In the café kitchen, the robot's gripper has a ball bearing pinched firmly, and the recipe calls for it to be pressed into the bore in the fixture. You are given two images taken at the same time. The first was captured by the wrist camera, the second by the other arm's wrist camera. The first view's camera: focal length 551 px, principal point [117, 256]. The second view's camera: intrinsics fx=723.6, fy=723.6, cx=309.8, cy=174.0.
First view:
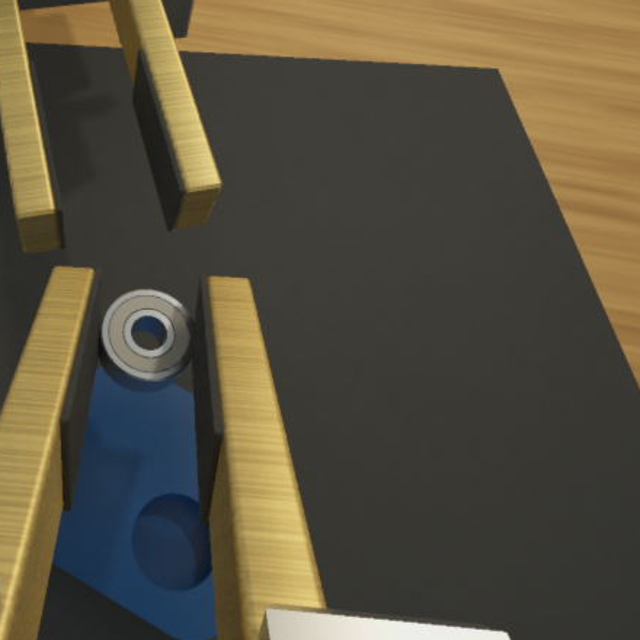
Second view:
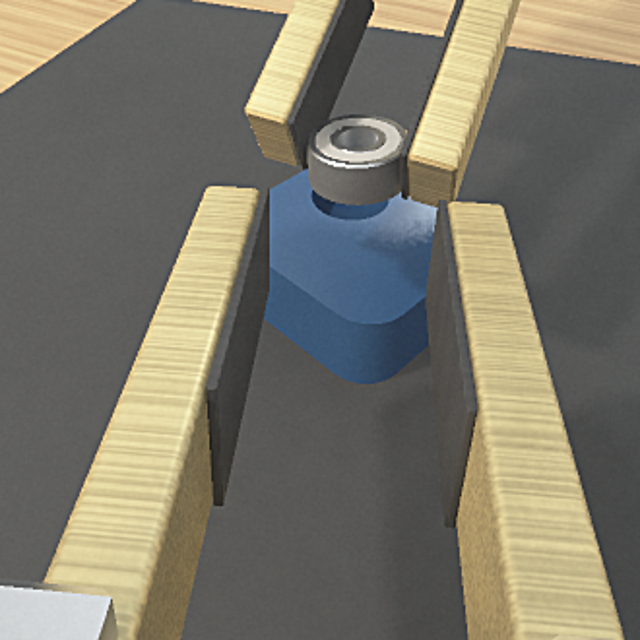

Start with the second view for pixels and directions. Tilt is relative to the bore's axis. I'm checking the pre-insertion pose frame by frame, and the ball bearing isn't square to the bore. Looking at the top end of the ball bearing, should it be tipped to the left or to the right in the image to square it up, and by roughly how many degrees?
To the right, about 4°
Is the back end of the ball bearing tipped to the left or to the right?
left
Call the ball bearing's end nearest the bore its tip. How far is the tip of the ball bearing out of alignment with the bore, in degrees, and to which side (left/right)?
4 degrees, right
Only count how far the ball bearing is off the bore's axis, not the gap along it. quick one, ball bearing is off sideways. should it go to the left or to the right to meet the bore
to the left
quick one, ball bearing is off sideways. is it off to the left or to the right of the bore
to the right
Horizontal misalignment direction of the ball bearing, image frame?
right
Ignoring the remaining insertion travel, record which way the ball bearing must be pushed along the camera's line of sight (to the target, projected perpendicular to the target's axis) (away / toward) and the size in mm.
Away, 30 mm
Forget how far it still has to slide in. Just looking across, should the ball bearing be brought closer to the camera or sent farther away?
farther away
